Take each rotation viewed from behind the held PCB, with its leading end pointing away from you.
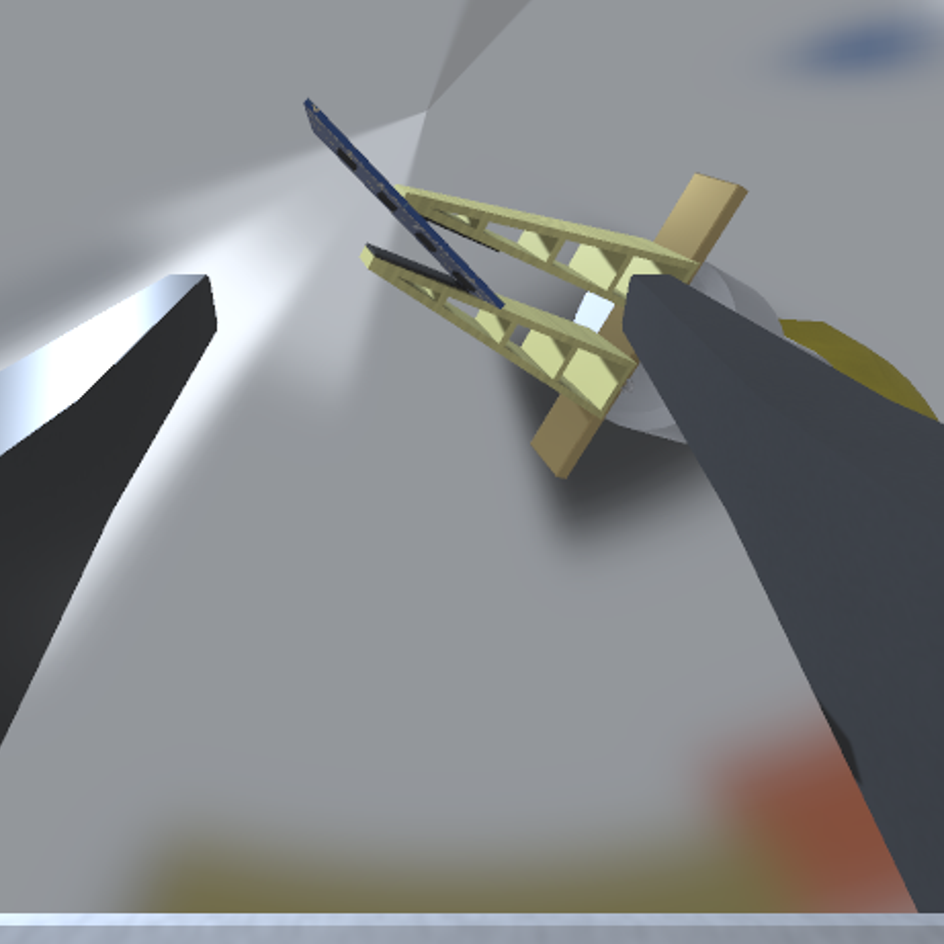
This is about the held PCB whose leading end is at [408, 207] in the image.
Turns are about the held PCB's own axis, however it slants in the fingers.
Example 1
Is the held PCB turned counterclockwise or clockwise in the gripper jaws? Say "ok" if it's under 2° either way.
Counterclockwise
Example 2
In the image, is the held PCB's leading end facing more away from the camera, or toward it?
Toward
